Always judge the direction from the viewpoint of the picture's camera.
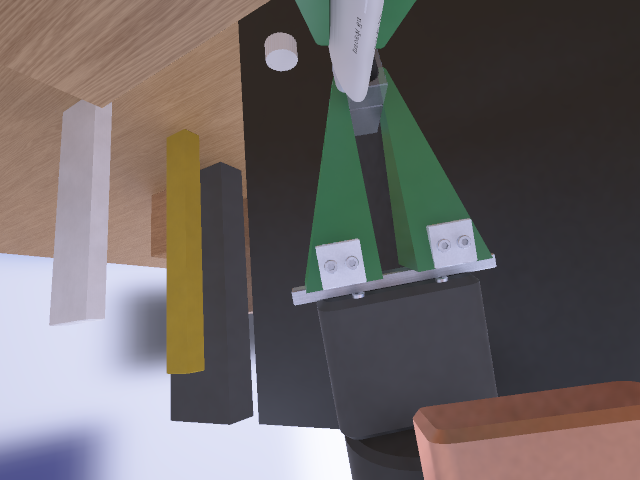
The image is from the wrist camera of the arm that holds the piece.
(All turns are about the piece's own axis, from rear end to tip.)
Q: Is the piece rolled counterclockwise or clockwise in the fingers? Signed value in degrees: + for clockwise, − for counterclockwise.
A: -15.1
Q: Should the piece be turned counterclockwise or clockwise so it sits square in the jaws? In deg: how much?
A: clockwise, 15.1°
